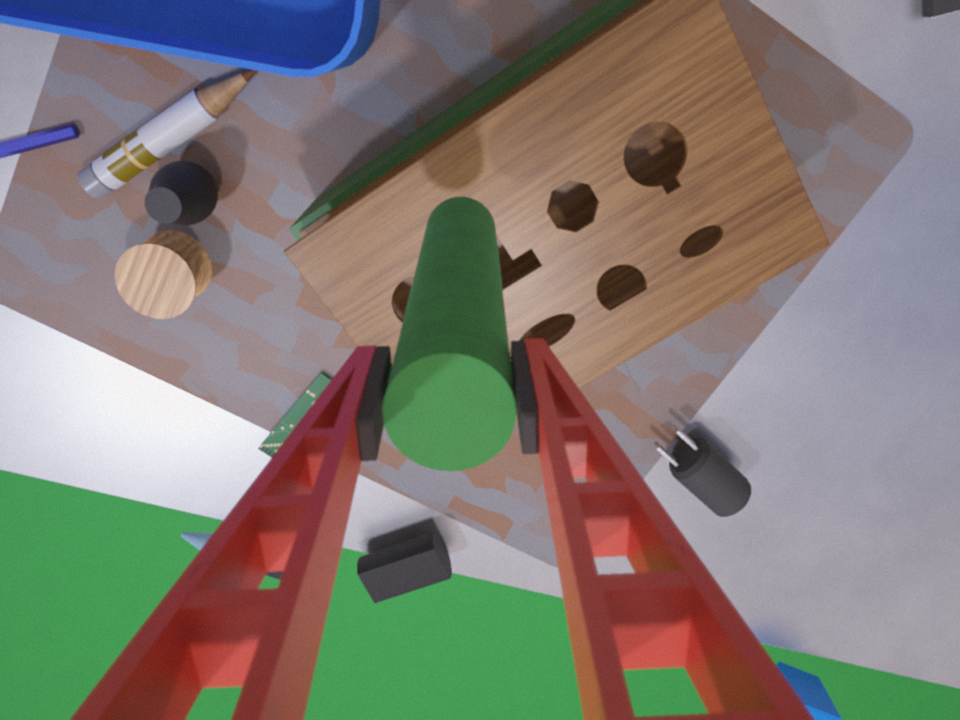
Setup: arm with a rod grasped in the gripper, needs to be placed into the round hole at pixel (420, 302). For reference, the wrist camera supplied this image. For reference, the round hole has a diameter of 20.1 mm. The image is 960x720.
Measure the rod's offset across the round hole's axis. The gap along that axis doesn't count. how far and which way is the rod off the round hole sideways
10 mm right

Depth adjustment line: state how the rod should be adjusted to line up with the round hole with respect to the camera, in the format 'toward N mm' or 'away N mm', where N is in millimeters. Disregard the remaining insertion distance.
away 37 mm
